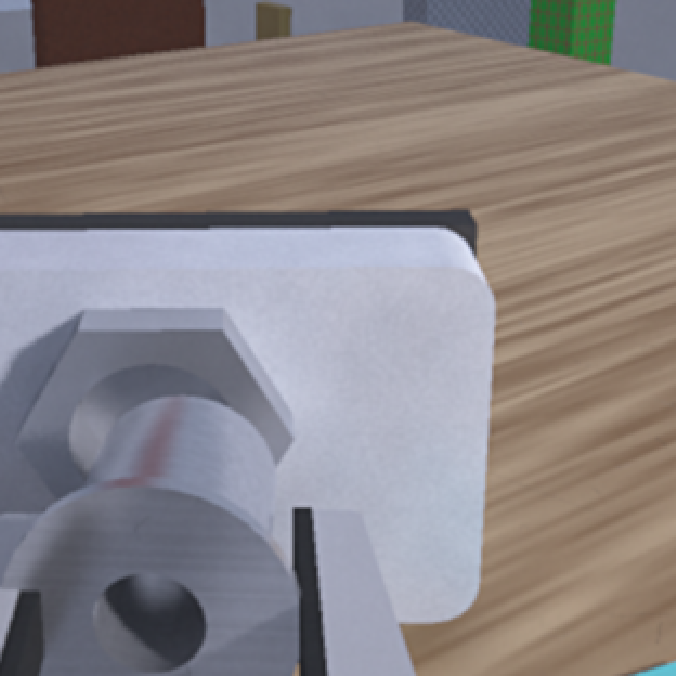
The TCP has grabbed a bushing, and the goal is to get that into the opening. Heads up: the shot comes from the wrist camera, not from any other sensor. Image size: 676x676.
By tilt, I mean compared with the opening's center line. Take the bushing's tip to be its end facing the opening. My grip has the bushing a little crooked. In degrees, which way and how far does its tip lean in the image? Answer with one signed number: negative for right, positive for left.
-5°
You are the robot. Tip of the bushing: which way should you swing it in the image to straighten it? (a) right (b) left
b
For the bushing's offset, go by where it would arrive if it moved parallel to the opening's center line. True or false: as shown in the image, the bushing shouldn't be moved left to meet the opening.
False
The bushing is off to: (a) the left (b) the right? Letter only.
b
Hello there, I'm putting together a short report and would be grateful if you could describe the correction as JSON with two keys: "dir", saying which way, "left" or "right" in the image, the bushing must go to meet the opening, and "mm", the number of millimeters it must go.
{"dir": "left", "mm": 5}
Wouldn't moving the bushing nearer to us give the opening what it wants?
No
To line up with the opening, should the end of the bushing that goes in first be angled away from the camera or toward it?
toward
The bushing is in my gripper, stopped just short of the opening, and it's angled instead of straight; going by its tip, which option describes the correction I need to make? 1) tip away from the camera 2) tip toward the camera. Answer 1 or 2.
2
